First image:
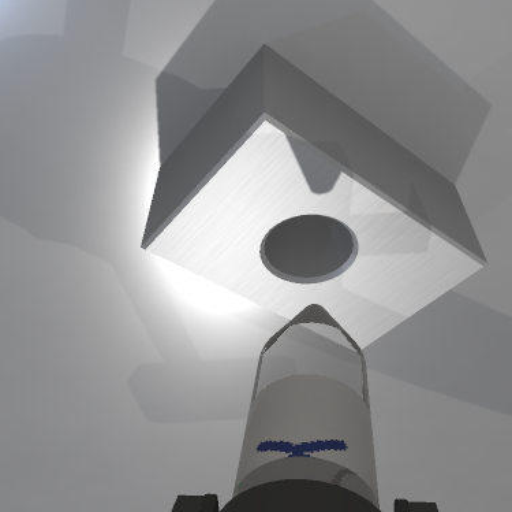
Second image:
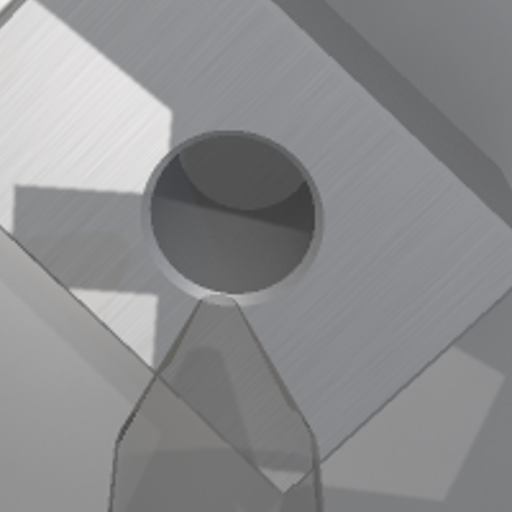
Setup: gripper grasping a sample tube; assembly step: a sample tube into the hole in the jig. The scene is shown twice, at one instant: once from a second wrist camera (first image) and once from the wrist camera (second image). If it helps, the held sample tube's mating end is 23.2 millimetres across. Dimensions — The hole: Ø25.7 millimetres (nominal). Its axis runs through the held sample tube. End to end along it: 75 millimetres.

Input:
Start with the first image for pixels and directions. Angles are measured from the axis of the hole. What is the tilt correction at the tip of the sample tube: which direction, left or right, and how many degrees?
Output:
Left, 4°
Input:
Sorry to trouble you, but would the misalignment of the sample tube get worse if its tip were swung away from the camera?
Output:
Yes
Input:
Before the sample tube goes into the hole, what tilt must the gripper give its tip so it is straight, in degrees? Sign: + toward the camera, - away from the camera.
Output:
+20°
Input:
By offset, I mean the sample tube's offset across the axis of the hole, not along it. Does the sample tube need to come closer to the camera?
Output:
No.
